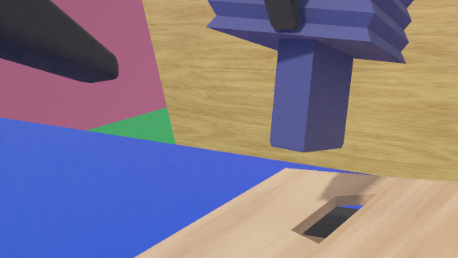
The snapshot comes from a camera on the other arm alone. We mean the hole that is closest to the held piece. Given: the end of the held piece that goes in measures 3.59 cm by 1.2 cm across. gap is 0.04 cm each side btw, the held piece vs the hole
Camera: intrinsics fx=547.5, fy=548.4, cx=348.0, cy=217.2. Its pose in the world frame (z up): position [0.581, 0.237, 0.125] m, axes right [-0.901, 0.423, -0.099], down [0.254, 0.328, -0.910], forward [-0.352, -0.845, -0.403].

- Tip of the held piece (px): (306, 147)
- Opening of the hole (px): (332, 214)
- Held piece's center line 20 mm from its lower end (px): (313, 77)
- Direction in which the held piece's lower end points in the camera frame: [-0.12, 0.97, 0.19]
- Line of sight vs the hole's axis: 67°
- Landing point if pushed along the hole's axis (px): (314, 211)
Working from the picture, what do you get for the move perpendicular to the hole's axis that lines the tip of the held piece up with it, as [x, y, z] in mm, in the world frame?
[-3.6, 5.2, 0.0]
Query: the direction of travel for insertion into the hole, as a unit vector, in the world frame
[0.00, 0.00, -1.00]
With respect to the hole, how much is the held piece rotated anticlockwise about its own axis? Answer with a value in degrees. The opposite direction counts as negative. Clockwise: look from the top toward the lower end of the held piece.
+12
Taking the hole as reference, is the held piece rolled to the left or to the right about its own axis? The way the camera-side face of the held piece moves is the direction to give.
Right
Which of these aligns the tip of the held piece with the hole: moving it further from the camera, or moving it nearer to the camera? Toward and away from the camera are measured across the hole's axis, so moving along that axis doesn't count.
Nearer
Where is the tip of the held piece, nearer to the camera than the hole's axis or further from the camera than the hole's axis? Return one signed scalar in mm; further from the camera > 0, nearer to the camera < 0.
+3.6
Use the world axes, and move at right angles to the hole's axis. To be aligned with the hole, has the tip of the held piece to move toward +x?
No
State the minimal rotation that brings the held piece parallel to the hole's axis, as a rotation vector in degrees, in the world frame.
[-6, 17, 0]
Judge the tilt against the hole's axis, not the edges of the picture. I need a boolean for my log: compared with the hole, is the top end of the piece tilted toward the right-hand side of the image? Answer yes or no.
yes
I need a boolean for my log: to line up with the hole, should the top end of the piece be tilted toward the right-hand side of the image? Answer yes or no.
no
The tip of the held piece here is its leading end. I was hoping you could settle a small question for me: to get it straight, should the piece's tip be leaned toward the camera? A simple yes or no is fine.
No
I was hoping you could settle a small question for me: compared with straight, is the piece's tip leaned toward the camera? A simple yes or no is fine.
Yes
